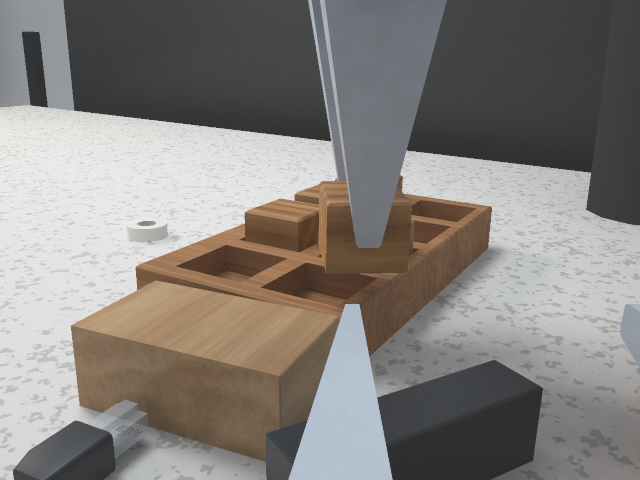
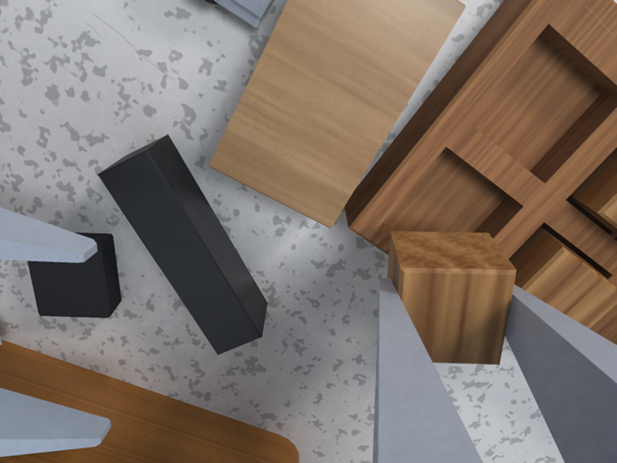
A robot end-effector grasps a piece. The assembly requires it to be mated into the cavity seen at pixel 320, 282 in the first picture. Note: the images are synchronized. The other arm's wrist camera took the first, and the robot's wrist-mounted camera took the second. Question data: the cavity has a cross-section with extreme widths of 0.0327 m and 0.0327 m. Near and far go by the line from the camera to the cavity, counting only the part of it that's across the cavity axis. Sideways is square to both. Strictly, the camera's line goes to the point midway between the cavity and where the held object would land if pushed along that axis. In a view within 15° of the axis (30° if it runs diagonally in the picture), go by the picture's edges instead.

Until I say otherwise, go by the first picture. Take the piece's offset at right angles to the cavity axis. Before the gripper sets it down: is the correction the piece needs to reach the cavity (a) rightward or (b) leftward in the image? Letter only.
b
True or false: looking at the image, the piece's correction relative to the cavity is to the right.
False
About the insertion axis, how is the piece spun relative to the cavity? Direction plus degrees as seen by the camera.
CCW 35.7°
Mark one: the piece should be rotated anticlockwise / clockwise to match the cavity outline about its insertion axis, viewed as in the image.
clockwise
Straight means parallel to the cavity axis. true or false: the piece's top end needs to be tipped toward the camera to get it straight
false
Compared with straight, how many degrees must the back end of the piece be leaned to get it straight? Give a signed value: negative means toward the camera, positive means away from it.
+2.8°
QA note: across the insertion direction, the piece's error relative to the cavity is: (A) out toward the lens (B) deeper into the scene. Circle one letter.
A
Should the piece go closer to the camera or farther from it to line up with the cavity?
Farther
